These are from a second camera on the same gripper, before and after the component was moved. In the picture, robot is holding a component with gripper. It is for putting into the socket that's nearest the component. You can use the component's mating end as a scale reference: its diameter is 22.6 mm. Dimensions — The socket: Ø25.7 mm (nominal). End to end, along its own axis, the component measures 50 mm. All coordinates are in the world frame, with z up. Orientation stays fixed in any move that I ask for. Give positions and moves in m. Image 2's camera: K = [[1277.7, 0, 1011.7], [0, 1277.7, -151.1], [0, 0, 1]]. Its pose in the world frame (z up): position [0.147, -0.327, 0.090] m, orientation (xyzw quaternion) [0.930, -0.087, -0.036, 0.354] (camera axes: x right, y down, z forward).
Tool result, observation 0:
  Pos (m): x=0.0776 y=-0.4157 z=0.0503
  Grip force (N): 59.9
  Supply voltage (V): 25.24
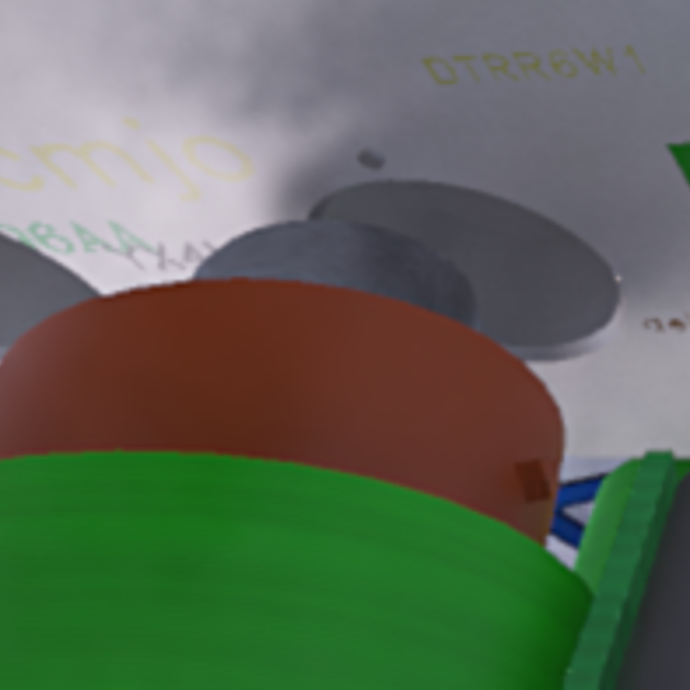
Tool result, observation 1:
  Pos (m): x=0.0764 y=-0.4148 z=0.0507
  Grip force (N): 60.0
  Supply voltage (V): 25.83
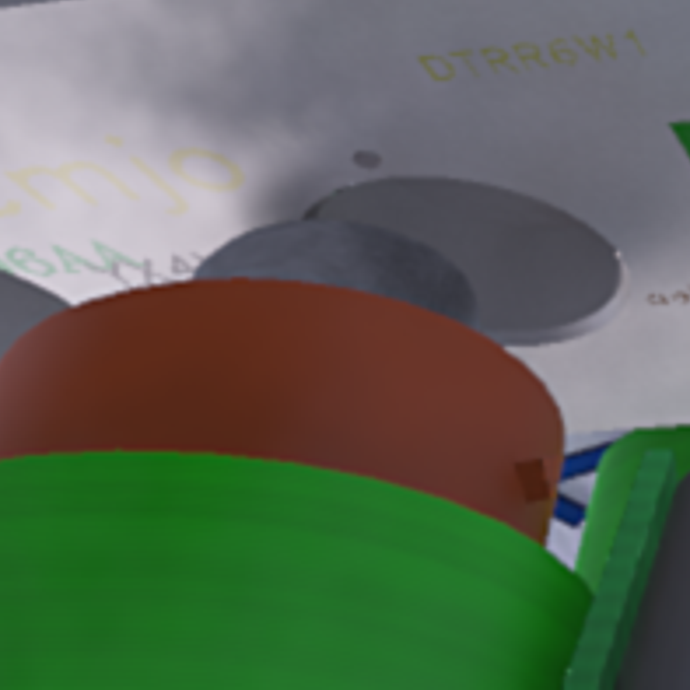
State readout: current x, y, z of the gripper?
x=0.0764 y=-0.4148 z=0.0507
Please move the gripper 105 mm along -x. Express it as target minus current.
x=-0.1050 y=0.0000 z=0.0000
